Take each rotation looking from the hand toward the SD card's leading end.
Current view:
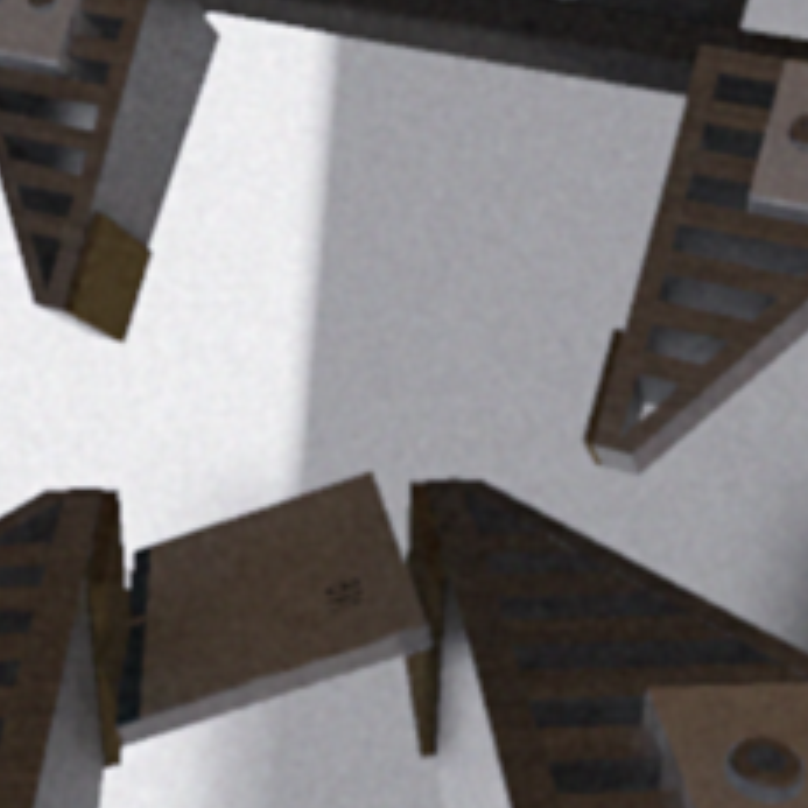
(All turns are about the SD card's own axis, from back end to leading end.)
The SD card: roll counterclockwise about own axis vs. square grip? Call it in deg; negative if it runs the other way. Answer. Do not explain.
17.3
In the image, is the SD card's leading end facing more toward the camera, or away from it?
Away
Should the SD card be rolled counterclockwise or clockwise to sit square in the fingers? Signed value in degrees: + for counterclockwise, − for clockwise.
-17.3
